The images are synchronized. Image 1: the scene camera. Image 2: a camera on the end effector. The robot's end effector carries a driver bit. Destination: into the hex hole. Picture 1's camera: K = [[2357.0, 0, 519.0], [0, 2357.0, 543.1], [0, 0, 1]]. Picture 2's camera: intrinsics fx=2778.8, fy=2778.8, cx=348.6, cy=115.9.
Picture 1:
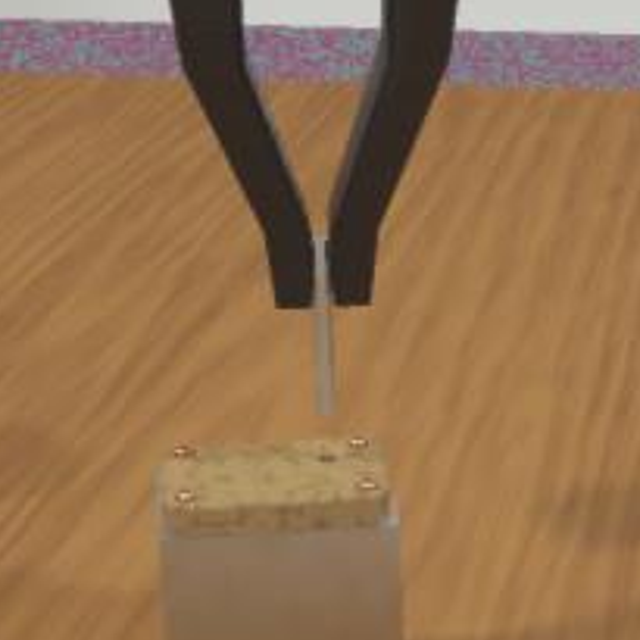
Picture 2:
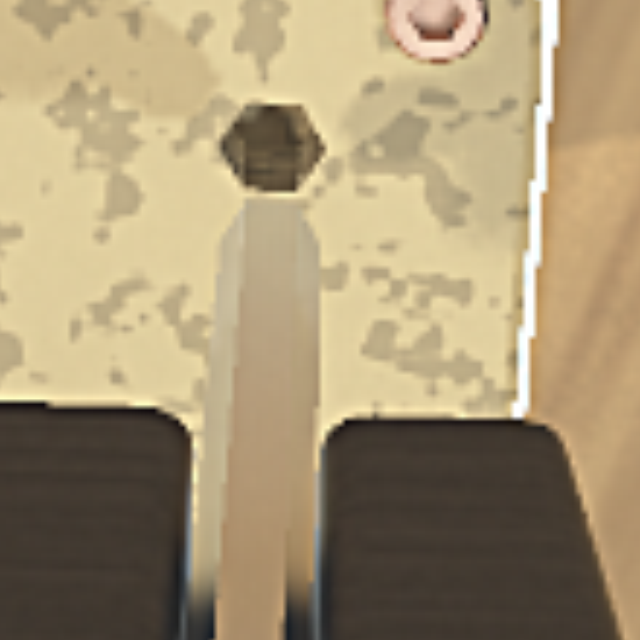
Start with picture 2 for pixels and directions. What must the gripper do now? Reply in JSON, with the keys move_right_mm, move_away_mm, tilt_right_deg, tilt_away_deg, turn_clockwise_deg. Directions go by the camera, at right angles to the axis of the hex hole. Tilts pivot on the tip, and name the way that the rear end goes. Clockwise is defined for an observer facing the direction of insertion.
{"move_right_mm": -0.1, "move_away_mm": 0.0, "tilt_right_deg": 0, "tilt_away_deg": 0, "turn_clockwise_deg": 0}

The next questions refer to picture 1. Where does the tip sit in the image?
[326, 414]

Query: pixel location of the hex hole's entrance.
[328, 458]

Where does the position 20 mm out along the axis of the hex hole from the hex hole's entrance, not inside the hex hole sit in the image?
[324, 378]

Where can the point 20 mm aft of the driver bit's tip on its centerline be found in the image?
[323, 333]

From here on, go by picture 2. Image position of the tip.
[270, 239]

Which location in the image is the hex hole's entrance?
[272, 147]

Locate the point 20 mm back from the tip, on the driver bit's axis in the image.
[259, 452]

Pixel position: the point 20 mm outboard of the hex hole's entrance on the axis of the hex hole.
[264, 328]

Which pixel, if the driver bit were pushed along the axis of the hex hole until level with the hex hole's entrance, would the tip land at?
[274, 147]

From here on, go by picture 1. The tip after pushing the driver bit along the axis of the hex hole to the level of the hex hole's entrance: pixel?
[328, 457]

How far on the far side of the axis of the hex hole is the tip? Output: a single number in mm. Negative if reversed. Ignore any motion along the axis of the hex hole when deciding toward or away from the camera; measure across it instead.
0.0

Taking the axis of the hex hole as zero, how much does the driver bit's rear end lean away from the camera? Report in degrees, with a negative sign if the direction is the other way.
0
